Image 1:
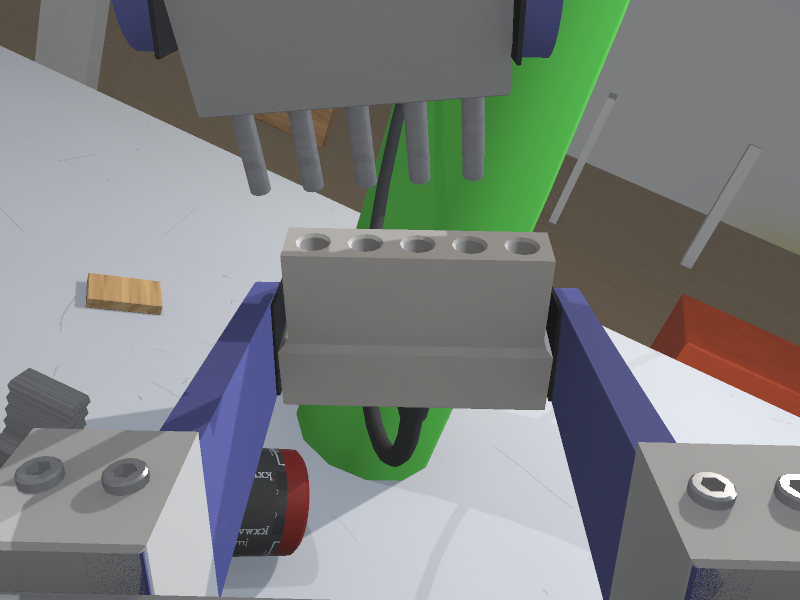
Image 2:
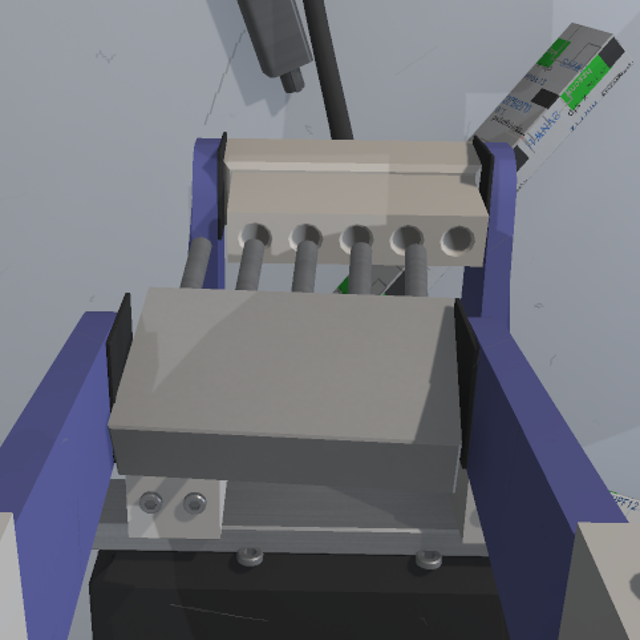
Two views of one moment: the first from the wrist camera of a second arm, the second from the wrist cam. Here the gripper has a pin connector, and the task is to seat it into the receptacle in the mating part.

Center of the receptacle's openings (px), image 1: (417,243)
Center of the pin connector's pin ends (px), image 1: (366,182)
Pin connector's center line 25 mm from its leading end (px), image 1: (345,19)
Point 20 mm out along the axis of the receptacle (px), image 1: (421,117)
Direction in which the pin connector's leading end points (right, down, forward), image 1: [0.07, 0.71, 0.70]
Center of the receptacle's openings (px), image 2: (356,239)
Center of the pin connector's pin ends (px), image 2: (307,248)
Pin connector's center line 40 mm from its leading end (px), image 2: (283,455)
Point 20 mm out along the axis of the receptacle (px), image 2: (364,303)
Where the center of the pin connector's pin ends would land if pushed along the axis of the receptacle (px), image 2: (306,223)
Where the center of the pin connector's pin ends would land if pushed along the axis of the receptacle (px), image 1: (367,233)
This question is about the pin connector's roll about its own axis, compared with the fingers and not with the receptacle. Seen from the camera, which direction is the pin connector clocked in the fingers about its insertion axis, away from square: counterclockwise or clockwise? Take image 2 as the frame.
counterclockwise
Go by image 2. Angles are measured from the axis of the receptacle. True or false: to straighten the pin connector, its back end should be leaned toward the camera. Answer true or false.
true
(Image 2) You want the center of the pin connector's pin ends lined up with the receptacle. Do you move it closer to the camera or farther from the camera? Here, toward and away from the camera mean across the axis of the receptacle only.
Farther
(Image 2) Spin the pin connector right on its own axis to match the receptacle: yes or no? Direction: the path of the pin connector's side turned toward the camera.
Yes
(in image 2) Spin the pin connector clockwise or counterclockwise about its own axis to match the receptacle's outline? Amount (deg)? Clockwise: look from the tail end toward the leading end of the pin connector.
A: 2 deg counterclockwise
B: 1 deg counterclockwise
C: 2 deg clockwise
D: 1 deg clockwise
C
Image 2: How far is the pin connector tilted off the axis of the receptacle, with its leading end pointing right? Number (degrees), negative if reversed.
6
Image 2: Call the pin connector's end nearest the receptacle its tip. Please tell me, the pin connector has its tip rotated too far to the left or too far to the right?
Too far to the right.
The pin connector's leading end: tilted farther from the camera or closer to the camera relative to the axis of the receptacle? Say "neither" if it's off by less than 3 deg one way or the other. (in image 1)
Farther
